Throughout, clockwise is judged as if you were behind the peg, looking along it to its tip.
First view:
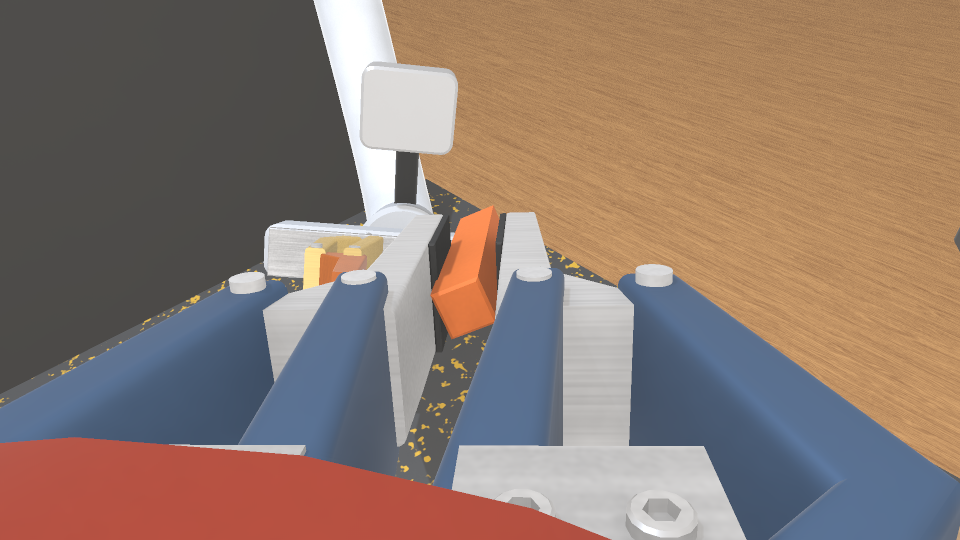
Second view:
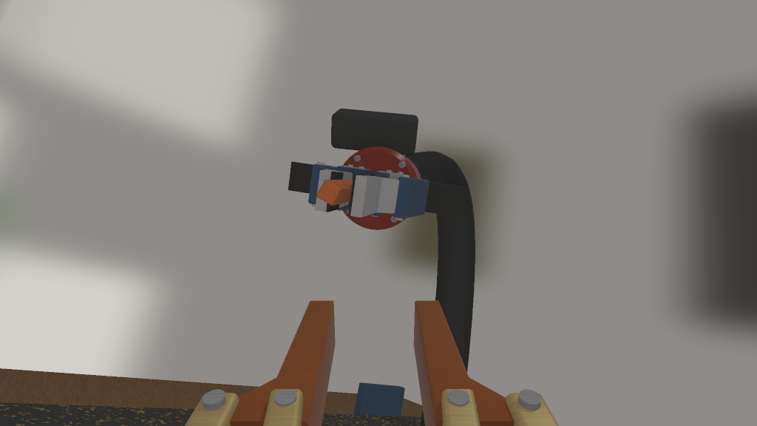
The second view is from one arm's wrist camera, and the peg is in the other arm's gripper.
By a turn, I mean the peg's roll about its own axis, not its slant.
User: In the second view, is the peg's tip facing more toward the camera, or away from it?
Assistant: Toward

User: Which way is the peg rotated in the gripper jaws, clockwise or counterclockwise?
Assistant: Counterclockwise

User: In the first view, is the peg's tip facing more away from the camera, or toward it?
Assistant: Away
